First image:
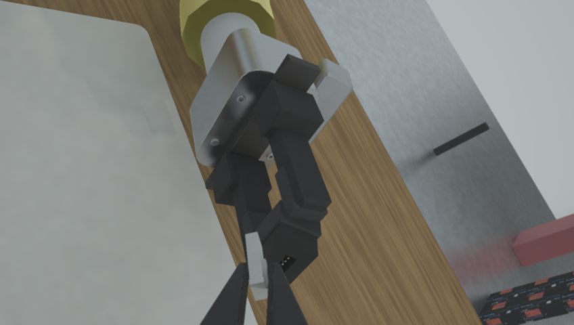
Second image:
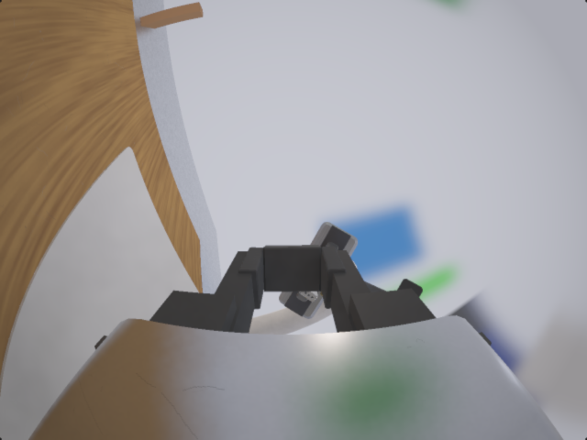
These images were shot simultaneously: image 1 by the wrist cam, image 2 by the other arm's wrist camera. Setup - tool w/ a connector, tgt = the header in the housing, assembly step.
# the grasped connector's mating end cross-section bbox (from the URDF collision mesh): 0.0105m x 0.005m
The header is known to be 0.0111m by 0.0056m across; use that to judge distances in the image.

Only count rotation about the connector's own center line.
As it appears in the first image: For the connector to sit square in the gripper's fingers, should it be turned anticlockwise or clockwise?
Clockwise

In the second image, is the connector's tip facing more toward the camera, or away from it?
Toward

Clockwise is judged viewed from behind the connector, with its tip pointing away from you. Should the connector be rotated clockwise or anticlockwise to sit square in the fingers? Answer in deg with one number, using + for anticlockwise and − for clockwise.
-8
